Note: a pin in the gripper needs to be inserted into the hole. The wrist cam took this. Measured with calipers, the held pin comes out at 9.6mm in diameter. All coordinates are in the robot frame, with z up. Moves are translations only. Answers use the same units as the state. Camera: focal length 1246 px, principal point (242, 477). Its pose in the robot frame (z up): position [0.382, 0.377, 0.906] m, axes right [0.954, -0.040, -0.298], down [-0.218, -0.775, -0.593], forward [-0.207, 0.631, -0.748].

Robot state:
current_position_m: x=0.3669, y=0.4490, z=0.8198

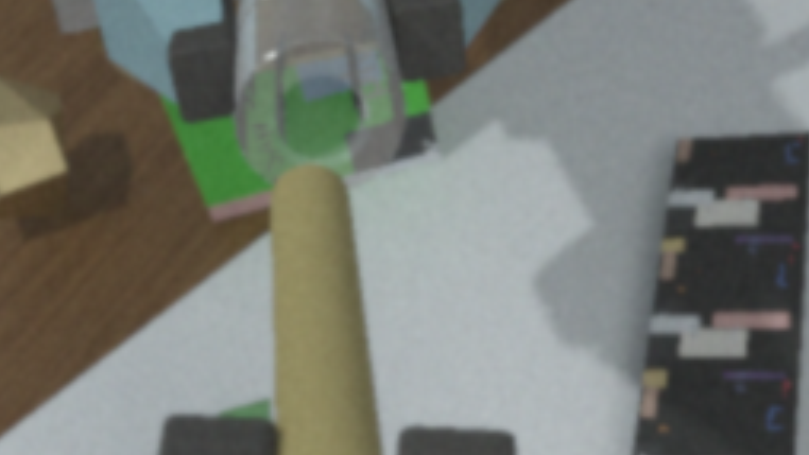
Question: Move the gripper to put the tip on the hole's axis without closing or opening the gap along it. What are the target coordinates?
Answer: x=0.3685, y=0.4486, z=0.8176
